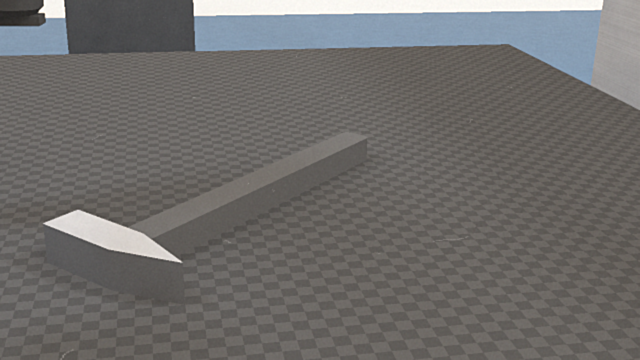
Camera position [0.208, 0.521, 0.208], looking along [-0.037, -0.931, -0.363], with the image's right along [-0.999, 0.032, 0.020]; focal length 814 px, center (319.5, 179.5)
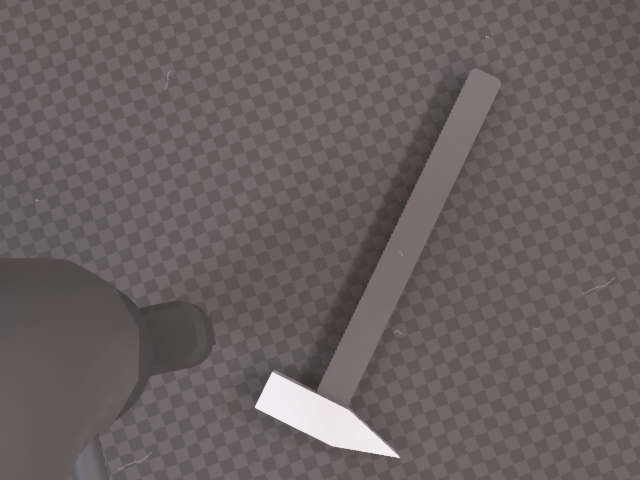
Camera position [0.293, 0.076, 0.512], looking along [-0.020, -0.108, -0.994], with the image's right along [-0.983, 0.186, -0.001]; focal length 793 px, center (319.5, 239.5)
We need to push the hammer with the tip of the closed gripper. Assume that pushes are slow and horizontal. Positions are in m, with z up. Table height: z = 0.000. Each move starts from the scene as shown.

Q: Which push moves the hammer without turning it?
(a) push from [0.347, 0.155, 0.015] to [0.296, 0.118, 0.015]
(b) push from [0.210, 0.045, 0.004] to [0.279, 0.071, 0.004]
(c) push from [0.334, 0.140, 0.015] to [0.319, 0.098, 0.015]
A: (a)

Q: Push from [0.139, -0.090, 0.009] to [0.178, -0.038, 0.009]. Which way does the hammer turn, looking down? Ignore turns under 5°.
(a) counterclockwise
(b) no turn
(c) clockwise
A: b

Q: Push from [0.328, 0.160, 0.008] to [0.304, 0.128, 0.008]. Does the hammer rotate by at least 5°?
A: No

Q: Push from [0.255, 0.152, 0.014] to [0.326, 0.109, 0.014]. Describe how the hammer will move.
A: It slides, and turns clockwise by about 25° (seen from above).

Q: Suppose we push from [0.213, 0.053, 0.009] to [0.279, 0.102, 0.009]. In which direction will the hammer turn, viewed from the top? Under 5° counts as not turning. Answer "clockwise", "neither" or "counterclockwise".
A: counterclockwise

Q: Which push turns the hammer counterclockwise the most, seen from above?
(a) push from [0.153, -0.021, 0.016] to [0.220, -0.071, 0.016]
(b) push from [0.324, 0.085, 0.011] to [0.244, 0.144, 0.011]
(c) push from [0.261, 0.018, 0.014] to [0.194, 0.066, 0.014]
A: (a)

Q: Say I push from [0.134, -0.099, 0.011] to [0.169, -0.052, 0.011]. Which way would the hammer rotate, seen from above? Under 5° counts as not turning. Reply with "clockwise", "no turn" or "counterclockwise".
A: no turn
